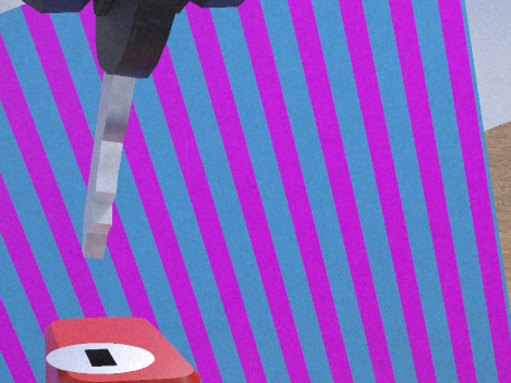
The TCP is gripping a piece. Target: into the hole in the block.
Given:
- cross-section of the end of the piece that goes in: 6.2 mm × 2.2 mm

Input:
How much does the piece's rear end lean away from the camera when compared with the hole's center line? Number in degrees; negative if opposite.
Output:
-12
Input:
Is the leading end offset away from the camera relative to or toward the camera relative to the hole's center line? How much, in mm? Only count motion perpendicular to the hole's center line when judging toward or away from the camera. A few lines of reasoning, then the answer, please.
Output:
Leading end at (92,254), hole at (100,357)
Gap along the axis ≈ 11.1 mm
Pushed straight in, it lands at (92,349)
Its miss has a component of 8.0 px away from the camera
Scale that way ≈ 2.42 px/mm
Offset = 8.0 / 2.42 = 3.3 mm
Answer: 3.3 mm away
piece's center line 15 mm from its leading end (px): (113,115)
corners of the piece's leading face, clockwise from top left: (81,251), (100,252), (103,258), (83,257)
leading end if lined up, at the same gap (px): (100,259)
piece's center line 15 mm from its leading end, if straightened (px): (92,112)
